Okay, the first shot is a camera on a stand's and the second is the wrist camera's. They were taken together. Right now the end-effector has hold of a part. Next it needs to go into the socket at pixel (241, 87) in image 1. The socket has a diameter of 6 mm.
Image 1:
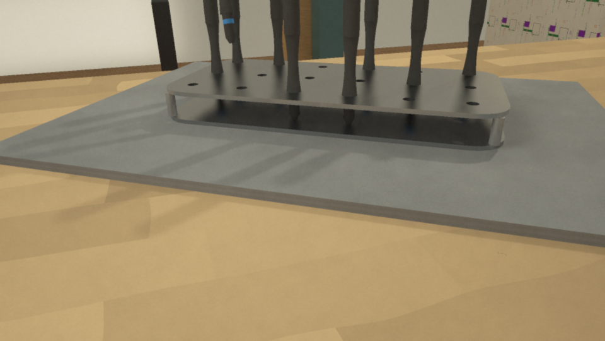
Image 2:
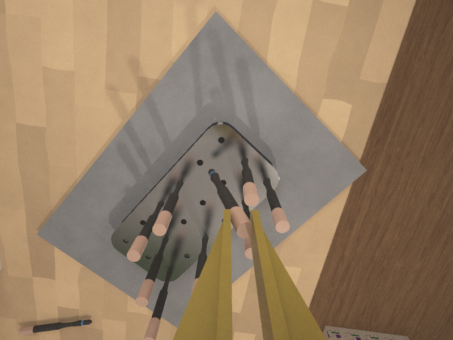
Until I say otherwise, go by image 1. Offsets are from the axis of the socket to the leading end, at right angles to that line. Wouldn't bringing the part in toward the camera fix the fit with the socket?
Yes
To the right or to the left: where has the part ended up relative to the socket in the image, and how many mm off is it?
To the left, 3.3 mm
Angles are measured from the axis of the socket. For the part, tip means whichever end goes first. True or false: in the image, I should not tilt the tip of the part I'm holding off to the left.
False
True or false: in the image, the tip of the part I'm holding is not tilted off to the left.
True
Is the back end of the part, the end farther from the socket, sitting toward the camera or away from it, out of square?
Away from it
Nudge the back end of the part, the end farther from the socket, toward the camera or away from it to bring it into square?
Toward the camera
